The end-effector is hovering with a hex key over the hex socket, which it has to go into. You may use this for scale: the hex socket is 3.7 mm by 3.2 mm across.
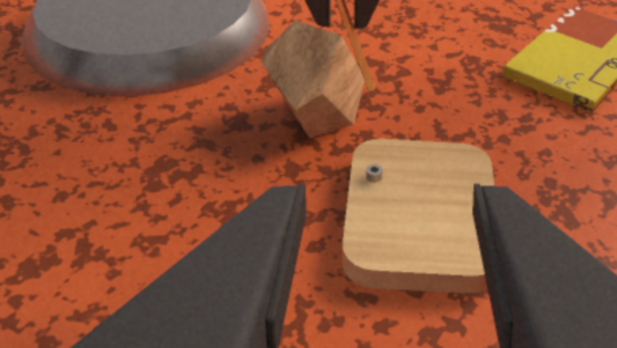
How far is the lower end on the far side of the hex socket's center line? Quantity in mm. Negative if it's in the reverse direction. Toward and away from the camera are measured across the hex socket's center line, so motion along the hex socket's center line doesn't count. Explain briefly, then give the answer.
Lower end at [371, 88], hex socket at [374, 169]
Gap along the axis ≈ 33.8 mm
Pushed straight in, it lands at [369, 160]
Its miss has a component of 9.1 px to the far side
Scale that way ≈ 1.71 px/mm
Offset = 9.1 / 1.71 = 5.3 mm
Answer: 5.3
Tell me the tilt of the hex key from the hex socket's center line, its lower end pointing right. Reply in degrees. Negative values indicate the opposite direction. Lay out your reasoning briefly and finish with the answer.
Lower end at [371, 88]
30 mm back along its center line: [349, 28]
If it were straight, that would be at [374, 15]
The difference has a component of 23.7 px left
At about 2.99 px/mm, that's 23.7 / 2.99 = 7.9 mm
Its rear end leans asin(7.9 / 30) = 15° that way, so its lower end points right
Answer: 15
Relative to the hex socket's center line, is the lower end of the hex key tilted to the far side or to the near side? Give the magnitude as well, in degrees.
Far side, 12°
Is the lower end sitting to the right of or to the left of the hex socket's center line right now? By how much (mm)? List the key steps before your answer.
Lower end at [371, 88], hex socket at [374, 169]
Gap along the axis ≈ 33.8 mm
Pushed straight in, it lands at [369, 160]
Its miss has a component of 5.8 px left
Scale that way ≈ 2.61 px/mm
Offset = 5.8 / 2.61 = 2.2 mm
Answer: Left, 2.2 mm
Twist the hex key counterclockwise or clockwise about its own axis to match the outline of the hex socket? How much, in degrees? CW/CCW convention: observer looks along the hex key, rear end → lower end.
Unclear from this view: somewhere between 41° clockwise and 19° counterclockwise. A closer look or another angle would help.
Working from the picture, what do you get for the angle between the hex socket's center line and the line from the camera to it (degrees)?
49°
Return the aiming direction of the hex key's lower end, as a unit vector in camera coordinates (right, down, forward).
[0.22, 0.67, 0.71]
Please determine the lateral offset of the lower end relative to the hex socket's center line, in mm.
5.7 mm
